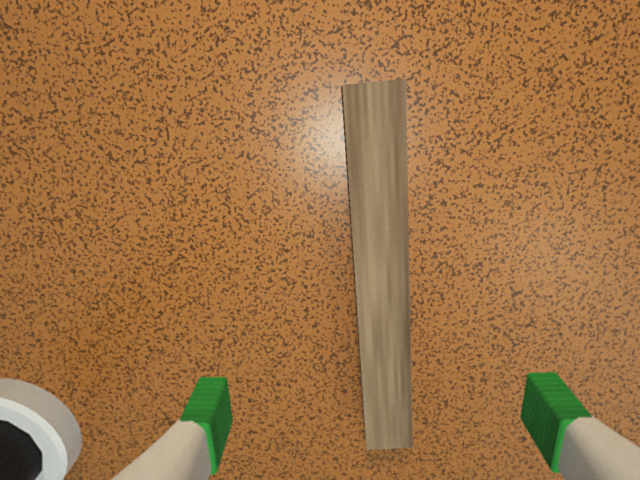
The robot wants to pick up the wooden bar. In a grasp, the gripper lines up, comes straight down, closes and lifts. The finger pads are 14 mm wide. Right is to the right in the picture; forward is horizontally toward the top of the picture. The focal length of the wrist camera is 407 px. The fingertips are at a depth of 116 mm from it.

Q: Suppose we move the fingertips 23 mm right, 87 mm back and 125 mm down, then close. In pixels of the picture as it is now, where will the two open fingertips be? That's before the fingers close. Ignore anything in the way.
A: (320, 375) and (449, 373)

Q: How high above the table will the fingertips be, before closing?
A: 4 mm

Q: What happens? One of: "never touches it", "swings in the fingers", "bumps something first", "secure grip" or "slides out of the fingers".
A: secure grip
